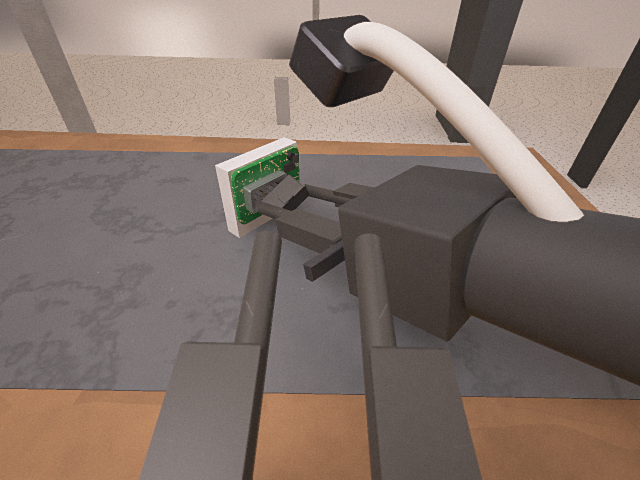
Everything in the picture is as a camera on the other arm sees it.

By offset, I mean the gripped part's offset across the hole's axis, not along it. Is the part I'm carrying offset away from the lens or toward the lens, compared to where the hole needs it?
It's offset away from the lens.
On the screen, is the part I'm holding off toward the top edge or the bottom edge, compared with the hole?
top
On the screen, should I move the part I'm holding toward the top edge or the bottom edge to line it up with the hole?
bottom
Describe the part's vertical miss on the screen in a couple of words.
Too far up
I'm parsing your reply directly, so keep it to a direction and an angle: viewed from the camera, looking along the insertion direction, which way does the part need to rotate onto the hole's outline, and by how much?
clockwise 29°
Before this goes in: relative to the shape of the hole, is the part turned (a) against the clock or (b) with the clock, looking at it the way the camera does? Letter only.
a
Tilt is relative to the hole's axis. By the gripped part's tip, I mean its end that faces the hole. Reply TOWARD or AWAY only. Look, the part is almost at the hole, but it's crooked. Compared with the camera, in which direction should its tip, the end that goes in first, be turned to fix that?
AWAY
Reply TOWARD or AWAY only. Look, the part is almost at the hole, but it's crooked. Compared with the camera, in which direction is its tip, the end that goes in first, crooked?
TOWARD
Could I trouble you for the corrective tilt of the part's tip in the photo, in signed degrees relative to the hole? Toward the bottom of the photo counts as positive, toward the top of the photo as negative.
+11°
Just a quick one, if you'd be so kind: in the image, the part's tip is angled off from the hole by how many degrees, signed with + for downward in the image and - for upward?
-11°
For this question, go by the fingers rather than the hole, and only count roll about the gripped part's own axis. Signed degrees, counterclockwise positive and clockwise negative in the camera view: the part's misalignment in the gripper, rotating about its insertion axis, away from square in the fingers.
29°
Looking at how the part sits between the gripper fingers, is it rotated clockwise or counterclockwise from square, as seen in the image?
Counterclockwise
